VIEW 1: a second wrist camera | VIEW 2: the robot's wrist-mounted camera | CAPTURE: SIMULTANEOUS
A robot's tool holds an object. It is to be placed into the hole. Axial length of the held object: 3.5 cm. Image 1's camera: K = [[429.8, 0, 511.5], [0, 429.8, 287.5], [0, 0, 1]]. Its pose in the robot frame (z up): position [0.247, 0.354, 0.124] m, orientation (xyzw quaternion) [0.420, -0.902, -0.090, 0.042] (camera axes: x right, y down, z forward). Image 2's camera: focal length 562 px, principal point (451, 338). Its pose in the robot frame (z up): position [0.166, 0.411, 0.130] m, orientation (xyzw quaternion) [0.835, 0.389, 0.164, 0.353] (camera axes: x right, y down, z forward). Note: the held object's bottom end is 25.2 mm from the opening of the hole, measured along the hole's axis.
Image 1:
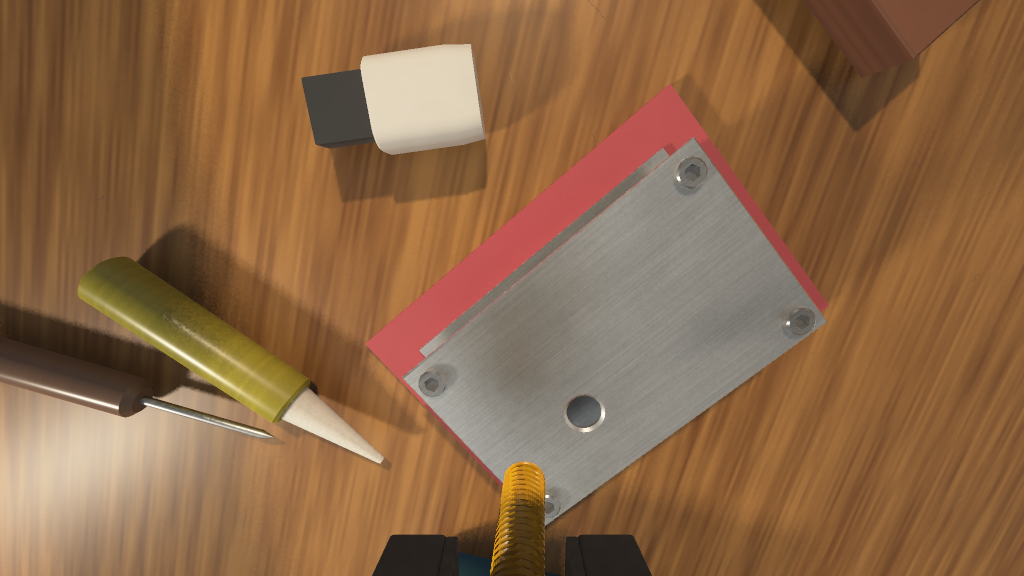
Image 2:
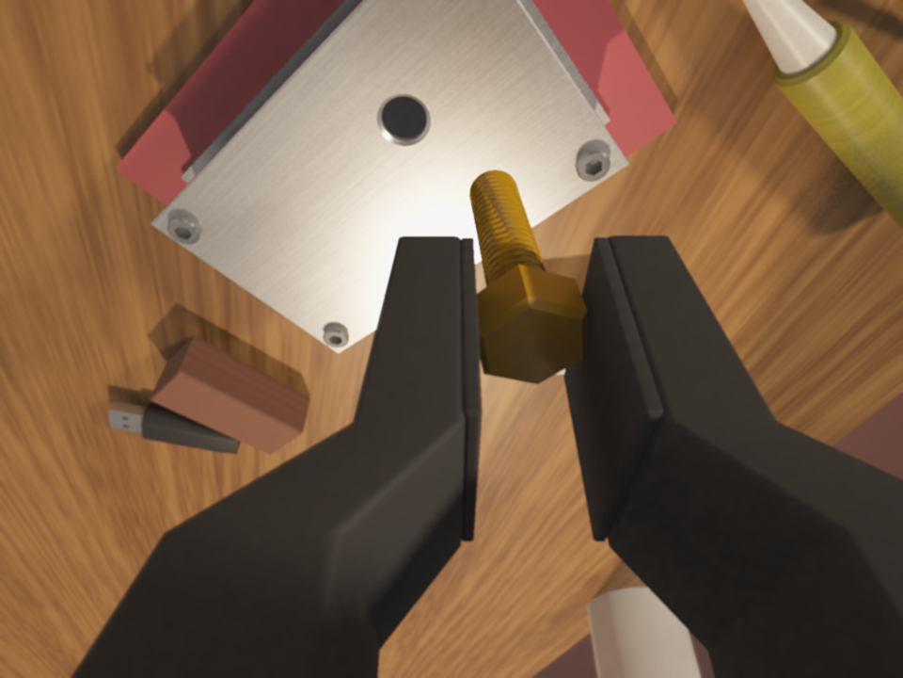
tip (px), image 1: (524, 478)
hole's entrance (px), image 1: (584, 413)
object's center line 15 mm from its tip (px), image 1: (519, 541)
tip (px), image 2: (492, 191)
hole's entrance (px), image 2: (403, 120)
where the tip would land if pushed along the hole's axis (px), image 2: (486, 120)
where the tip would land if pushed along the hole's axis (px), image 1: (521, 414)
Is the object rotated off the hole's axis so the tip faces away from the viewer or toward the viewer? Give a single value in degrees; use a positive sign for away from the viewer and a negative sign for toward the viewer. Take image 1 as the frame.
-1
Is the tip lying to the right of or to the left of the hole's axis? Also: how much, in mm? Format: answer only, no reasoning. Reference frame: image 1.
15 mm left
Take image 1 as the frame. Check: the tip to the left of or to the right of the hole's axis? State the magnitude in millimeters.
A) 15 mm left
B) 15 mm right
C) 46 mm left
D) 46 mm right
A
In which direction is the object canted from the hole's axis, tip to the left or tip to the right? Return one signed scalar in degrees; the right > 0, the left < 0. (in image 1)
5
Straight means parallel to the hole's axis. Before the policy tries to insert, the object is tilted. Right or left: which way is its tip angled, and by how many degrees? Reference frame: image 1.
Right, 5 degrees
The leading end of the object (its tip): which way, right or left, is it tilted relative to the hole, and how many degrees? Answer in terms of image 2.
Left, 5°
